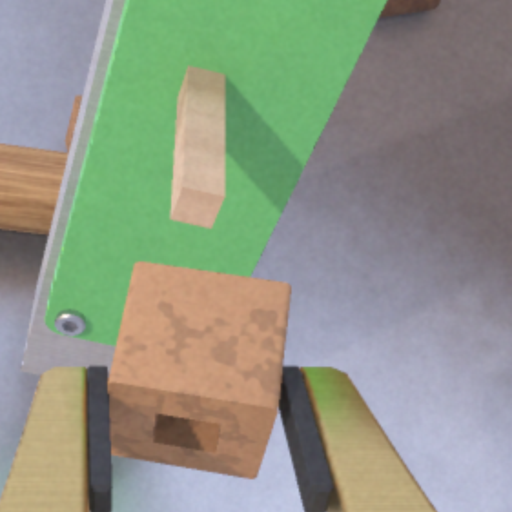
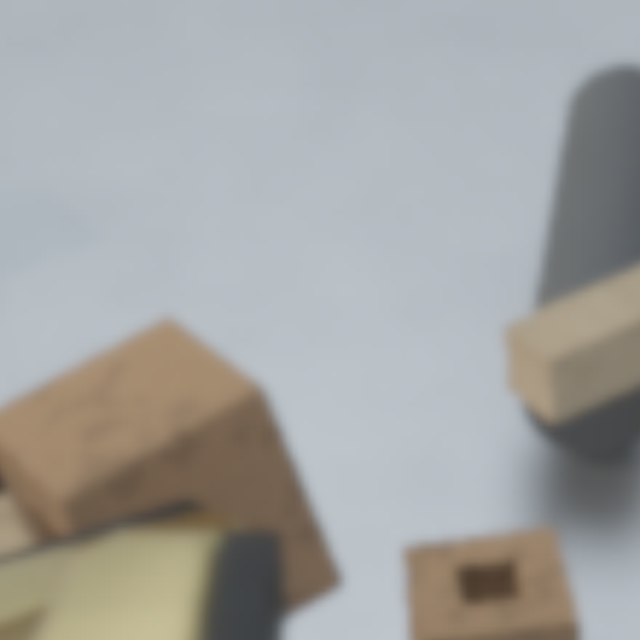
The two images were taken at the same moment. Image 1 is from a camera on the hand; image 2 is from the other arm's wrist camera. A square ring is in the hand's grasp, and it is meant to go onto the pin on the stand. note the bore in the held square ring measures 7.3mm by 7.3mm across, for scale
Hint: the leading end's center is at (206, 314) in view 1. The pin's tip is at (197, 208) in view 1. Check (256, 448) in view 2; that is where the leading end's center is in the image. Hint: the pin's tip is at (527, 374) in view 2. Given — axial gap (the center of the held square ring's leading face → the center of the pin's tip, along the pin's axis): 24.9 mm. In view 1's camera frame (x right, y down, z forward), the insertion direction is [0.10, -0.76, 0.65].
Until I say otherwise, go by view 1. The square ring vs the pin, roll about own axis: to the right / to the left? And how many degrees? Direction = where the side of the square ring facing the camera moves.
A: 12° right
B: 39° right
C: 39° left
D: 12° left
D
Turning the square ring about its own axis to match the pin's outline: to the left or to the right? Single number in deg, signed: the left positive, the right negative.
-12
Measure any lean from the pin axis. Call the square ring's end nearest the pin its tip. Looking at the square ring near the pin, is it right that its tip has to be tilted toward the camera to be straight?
No
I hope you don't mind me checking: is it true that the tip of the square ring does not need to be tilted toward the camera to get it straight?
Yes
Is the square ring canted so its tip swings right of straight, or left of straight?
Right
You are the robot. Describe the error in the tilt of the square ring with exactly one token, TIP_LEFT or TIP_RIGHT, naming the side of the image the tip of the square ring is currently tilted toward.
TIP_RIGHT
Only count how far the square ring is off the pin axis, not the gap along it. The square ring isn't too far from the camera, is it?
No, it isn't.
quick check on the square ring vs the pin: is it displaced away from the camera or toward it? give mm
toward the camera, 4.0 mm
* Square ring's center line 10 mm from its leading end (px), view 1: (194, 384)
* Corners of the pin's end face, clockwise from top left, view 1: (182, 186), (224, 196), (211, 228), (170, 219)
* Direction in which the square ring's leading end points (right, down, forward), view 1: [0.21, -0.84, 0.50]
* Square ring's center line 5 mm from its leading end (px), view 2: (198, 481)
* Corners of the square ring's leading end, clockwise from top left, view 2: (166, 311), (265, 385), (349, 589), (248, 504)
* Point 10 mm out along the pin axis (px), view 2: (423, 420)
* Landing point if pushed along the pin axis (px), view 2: (528, 330)
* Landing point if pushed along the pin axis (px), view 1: (208, 185)
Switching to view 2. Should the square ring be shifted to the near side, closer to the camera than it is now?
No
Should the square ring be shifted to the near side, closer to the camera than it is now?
No
